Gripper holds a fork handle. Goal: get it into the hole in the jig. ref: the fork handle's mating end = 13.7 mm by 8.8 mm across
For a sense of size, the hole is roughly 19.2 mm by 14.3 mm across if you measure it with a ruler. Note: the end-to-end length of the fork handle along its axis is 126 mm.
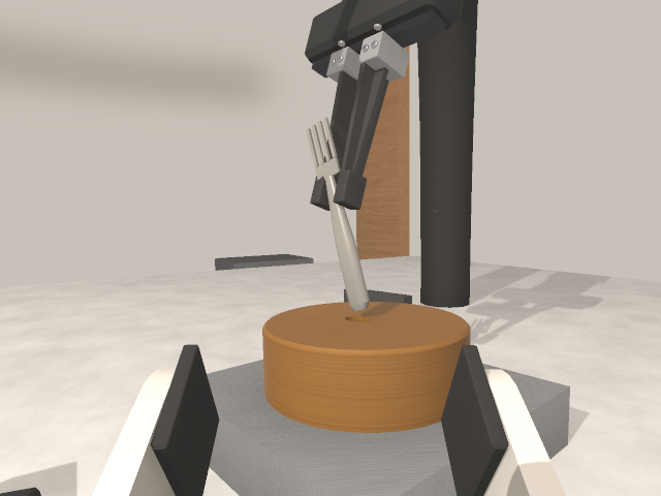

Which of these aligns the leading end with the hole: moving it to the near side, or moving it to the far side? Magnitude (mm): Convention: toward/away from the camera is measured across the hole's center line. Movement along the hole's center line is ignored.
Can't tell exactly from this view: probably between 8.0 mm to the near side and 4.0 mm to the far side. I'd look again from closer, or from another side.

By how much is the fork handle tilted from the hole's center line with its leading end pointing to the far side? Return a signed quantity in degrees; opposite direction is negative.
-13

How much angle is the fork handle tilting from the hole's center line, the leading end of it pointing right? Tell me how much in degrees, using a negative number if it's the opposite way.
+13
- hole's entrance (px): (359, 319)
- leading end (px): (361, 310)
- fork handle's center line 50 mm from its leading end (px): (342, 233)
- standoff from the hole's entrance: 5.3 mm
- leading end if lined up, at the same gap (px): (359, 310)
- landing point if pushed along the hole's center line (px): (361, 318)
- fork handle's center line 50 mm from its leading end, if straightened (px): (360, 229)
